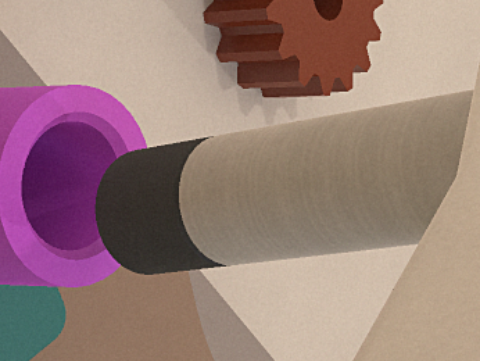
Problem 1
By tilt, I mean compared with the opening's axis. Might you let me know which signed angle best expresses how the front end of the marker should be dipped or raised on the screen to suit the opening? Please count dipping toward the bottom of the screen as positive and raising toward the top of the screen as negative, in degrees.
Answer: -6.3°
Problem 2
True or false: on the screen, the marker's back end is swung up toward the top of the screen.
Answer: True
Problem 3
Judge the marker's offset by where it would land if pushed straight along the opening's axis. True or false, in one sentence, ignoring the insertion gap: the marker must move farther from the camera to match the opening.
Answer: False, it must not move farther from the camera.
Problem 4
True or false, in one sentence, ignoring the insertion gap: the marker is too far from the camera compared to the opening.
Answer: True, it is too far from the camera.
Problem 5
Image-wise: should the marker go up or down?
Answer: Up
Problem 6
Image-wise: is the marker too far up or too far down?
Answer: Too far down
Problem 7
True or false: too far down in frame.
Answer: True
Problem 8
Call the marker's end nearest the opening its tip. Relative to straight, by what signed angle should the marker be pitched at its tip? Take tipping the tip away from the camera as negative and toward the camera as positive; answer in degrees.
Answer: +6.1°
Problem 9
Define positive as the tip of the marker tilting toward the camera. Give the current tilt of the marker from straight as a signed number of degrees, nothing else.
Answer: -6.1
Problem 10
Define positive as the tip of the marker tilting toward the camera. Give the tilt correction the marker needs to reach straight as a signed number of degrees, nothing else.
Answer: 6.1
